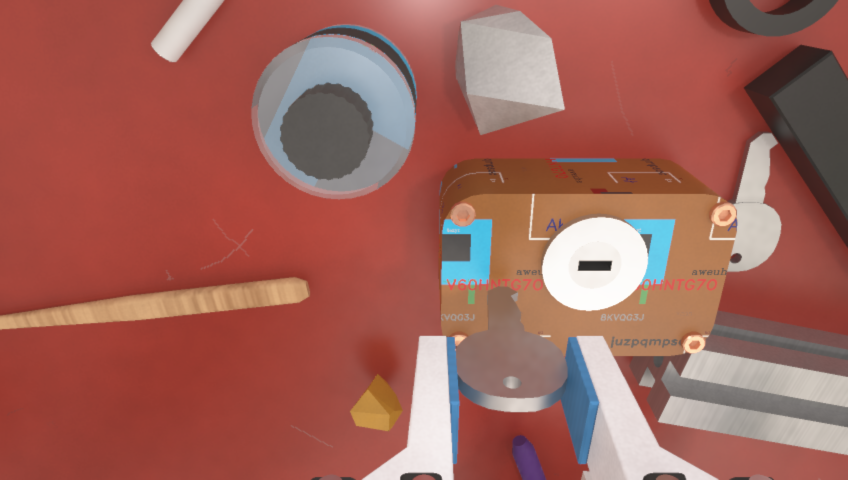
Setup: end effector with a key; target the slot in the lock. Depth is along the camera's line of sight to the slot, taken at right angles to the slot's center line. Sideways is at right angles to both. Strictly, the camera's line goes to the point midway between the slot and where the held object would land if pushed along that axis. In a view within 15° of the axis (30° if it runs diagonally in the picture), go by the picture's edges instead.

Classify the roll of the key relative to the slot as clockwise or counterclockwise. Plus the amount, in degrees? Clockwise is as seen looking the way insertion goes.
0 degrees

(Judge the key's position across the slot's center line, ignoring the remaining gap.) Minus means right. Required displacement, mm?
-26 mm

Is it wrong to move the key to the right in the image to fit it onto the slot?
No

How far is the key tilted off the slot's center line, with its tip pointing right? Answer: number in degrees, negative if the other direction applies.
+4

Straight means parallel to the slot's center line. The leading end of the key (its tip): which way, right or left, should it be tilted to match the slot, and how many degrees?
Left, 4°
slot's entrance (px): (594, 265)
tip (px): (502, 290)
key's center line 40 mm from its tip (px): (510, 381)
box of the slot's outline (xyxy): [577, 260, 612, 270]
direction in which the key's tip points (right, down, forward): [0.08, -0.42, 0.90]
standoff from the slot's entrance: 1 mm
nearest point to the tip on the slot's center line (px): (595, 267)
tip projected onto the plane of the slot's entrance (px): (502, 288)
